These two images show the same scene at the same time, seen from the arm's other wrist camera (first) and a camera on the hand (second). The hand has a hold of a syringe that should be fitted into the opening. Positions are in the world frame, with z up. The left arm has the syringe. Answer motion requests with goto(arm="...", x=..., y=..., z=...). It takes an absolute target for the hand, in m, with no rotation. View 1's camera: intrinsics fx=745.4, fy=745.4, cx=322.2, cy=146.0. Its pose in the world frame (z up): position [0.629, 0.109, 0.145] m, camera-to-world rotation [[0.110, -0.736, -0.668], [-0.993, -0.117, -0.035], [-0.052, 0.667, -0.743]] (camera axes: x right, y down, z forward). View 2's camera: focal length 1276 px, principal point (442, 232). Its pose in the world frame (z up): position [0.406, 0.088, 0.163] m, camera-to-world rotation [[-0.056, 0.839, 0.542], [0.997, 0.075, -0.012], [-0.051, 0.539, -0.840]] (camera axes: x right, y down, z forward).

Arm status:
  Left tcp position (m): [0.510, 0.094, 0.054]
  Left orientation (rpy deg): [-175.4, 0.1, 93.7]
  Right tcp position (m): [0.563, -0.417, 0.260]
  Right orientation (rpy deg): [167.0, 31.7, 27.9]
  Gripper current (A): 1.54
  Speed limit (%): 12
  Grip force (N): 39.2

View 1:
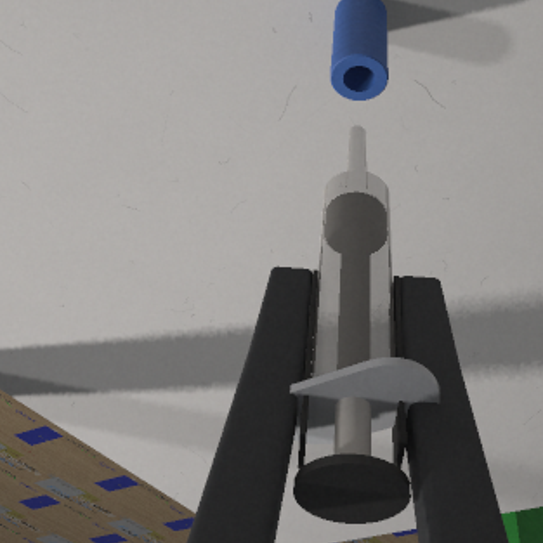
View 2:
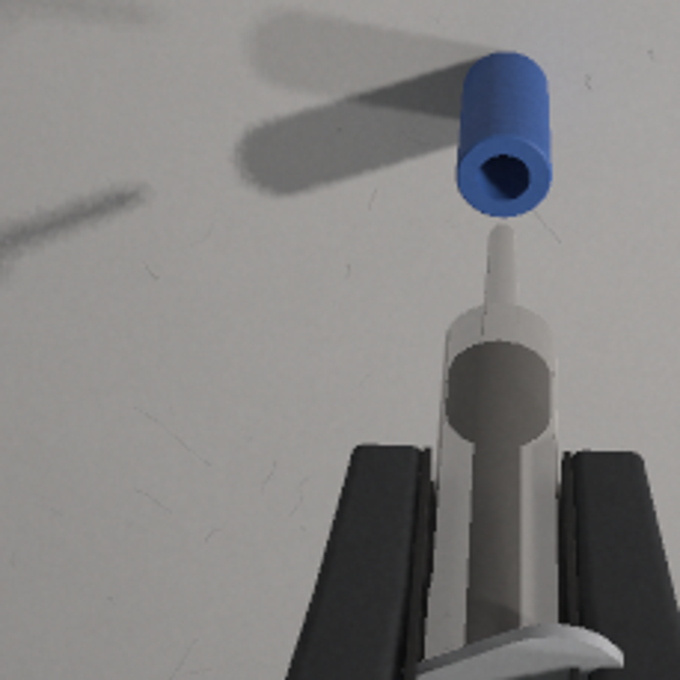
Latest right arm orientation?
[167.0, 31.7, 27.9]
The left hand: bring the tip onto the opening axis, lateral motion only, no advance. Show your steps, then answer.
Now at [0.510, 0.094, 0.054]
Move by [0.002, 0.000, 0.000]
x: 0.510 + 0.002 = 0.512
y: 0.094 + 0.000 = 0.094
z: 0.054 + 0.000 = 0.054
Answer: goto(arm="left", x=0.512, y=0.094, z=0.054)
